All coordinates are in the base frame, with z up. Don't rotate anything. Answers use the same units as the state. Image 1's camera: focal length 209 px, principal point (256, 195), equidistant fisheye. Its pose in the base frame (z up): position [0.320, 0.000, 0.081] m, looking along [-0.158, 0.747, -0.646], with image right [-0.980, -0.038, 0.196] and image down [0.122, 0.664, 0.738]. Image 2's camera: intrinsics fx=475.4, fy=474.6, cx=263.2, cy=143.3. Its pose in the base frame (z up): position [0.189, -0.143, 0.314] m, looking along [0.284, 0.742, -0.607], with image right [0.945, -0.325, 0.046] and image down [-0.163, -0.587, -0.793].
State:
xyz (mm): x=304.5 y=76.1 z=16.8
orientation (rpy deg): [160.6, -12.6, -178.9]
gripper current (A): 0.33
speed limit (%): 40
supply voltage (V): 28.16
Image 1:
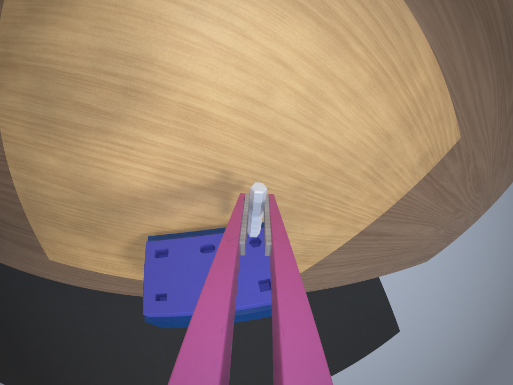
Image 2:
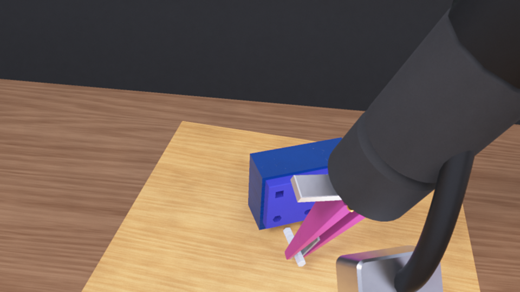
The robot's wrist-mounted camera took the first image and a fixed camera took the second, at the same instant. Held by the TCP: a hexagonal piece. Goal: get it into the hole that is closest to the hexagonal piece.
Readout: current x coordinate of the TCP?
304.5
